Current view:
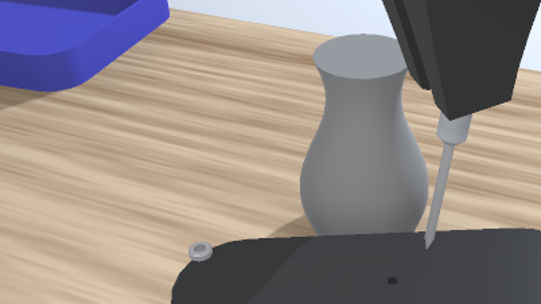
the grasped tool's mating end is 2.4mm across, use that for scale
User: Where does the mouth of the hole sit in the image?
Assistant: [392, 280]
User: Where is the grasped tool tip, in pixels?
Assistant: [426, 248]
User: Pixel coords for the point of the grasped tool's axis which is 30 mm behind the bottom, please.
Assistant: [448, 147]
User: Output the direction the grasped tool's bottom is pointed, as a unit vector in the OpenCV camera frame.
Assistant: [-0.13, 0.85, 0.51]
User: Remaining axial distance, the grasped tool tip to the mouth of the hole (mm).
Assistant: 8.9 mm
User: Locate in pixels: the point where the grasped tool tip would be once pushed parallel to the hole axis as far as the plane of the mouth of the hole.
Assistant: [425, 274]
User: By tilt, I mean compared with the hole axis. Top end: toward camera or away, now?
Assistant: away
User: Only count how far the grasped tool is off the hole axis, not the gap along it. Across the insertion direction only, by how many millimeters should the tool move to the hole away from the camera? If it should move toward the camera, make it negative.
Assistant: -2.8 mm
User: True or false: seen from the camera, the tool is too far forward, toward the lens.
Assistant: False
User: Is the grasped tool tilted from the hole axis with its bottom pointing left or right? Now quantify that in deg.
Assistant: Left, 7°
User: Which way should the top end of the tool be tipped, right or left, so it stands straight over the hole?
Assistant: It should be tipped left.
